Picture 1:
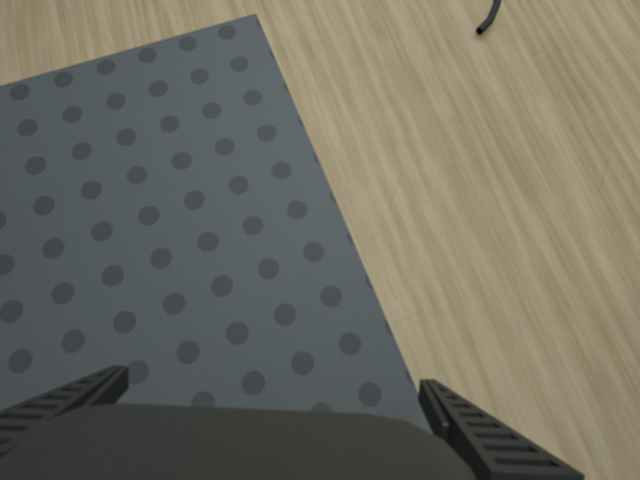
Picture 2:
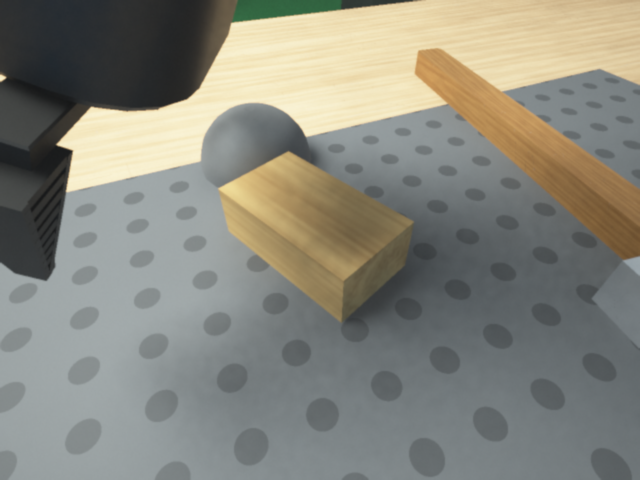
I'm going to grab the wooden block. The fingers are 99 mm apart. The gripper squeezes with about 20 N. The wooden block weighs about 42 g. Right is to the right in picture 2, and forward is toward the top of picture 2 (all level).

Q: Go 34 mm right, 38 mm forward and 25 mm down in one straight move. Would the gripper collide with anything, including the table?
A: Yes
